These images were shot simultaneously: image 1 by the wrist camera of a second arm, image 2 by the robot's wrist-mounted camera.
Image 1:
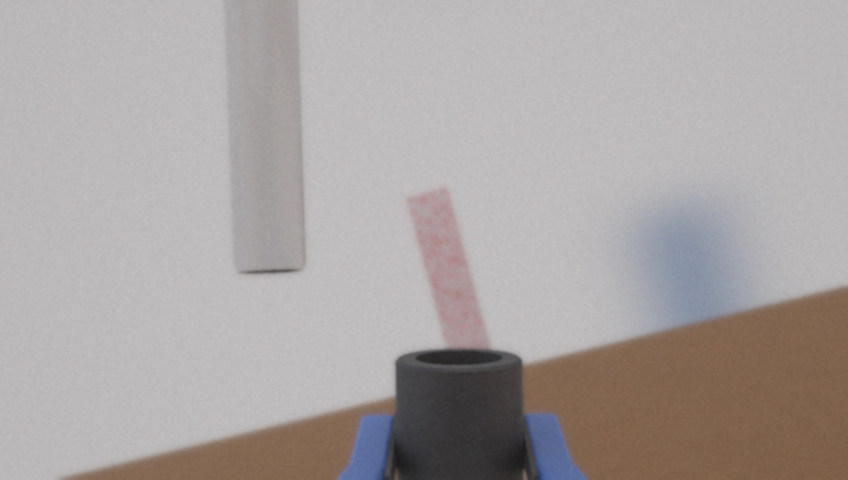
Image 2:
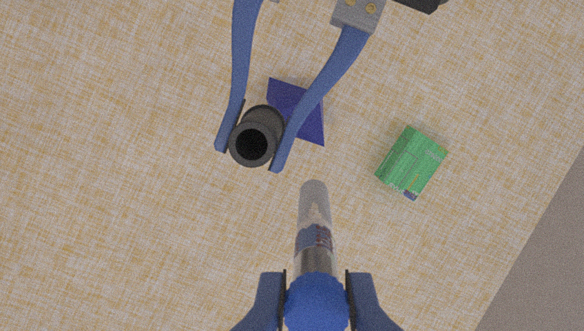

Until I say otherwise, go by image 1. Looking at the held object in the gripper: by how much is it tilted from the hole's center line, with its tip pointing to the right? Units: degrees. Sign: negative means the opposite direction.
1

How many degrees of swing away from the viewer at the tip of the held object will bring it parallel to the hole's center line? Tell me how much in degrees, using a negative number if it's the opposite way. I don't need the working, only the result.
0

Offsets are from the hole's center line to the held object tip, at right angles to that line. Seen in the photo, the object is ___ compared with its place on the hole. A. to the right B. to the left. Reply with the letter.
B

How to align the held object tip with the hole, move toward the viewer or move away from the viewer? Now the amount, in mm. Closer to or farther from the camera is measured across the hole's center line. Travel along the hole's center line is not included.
toward, 8.5 mm

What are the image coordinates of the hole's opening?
(458,357)

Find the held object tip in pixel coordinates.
(270,271)

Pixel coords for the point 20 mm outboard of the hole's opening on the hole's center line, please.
(456,211)

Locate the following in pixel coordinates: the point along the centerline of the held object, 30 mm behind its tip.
(263,61)

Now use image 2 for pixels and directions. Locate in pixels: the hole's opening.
(251,144)

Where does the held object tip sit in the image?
(313,193)

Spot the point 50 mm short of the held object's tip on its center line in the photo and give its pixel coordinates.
(314,236)

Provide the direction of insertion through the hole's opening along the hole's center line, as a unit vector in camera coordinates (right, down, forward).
[0.04, -0.19, 0.98]

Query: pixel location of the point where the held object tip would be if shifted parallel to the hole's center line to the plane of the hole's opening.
(314,185)

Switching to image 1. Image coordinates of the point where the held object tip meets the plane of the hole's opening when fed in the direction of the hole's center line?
(271,352)

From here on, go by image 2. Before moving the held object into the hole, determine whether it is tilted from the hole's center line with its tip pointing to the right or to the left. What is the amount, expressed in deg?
left, 1 degree

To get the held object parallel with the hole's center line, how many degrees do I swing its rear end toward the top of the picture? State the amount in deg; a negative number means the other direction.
0

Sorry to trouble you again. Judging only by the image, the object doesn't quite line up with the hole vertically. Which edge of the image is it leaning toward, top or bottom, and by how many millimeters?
Bottom, 15.1 mm

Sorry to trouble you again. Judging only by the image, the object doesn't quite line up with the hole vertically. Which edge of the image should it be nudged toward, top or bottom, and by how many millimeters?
Top, 15.1 mm
